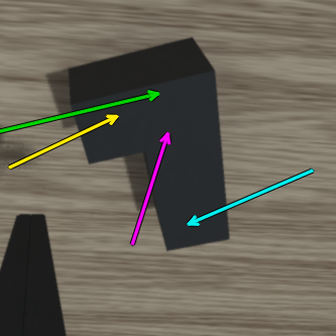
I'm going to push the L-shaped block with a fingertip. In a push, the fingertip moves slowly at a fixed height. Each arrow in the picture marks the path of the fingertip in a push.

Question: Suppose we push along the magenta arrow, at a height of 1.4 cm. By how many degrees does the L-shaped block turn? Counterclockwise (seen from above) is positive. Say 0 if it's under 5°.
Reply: 22
